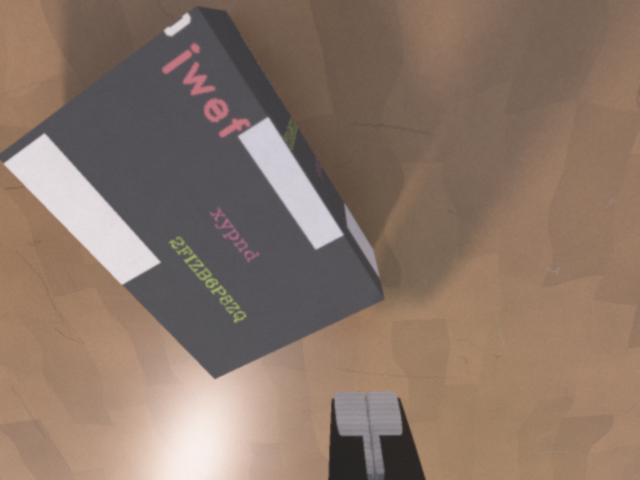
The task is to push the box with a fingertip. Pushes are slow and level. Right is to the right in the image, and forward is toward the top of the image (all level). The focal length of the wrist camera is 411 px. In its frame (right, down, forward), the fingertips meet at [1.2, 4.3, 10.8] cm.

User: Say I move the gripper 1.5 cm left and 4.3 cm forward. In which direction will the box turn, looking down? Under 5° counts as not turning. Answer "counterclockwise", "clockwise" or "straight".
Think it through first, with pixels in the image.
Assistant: The push goes from [364, 405] to [305, 266].
In the image, it goes mostly up.
The center of mass is at [219, 211]. Projected to the push's height, it's at [213, 223].
The push's line passes right of the center of mass.
Pushing up, right of the center of mass, turns it counterclockwise.
Answer: counterclockwise
